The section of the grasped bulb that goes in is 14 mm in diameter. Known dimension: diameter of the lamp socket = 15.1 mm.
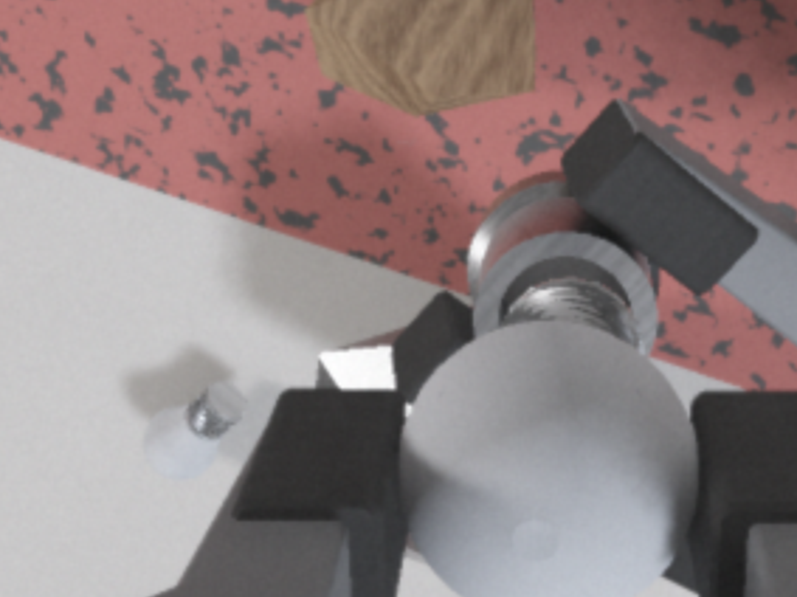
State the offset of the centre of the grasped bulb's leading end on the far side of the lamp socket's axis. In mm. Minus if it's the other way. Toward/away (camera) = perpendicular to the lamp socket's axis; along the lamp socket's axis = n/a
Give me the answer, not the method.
-6

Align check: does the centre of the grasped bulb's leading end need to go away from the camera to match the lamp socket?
yes

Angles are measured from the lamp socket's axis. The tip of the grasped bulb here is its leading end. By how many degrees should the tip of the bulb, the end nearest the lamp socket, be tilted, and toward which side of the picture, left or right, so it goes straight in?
4° to the left

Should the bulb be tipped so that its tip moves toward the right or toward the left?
Its tip should move toward the left.
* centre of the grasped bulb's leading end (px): [571, 343]
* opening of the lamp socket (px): [565, 320]
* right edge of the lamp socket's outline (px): [632, 319]
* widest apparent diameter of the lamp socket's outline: 135 px
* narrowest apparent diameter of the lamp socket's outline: 126 px
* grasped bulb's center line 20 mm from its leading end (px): [556, 425]
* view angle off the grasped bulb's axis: 21 degrees

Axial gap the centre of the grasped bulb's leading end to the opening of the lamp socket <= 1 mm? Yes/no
no
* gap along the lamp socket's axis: 24 mm
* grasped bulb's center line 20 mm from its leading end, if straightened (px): [574, 426]
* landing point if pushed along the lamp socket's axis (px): [569, 268]
